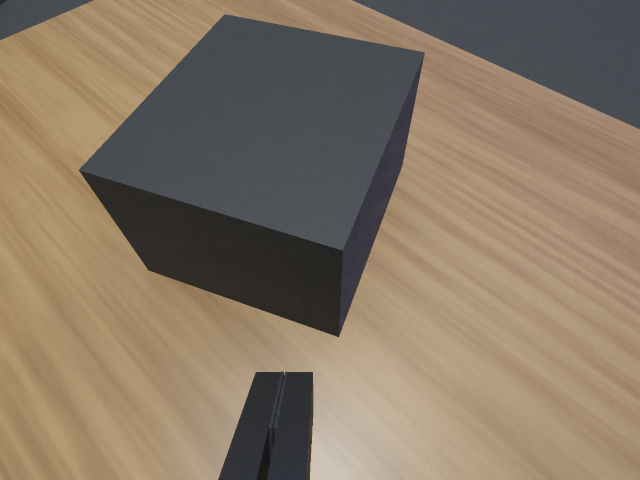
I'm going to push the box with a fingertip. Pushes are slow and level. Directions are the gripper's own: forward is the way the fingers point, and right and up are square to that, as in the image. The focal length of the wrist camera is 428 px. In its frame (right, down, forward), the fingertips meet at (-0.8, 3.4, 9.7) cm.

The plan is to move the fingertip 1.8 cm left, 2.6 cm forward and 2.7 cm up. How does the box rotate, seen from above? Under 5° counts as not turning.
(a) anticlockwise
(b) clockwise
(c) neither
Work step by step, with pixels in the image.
The push goes from (285, 390) to (225, 253).
In the image, it goes mostly up.
The center of mass is at (278, 167). Projected to the push's height, it's at (281, 185).
The push's line passes left of the center of mass.
Pushing up, left of the center of mass, turns it clockwise.
Answer: b
